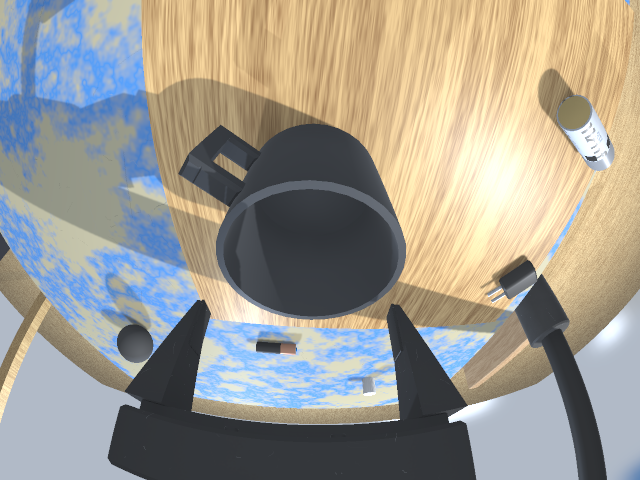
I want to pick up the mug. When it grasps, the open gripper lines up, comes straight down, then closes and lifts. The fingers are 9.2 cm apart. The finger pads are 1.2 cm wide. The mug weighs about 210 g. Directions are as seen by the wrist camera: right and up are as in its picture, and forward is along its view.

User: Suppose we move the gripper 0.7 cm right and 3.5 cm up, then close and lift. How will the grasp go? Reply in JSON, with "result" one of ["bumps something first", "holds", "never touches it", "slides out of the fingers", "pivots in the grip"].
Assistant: {"result": "holds"}
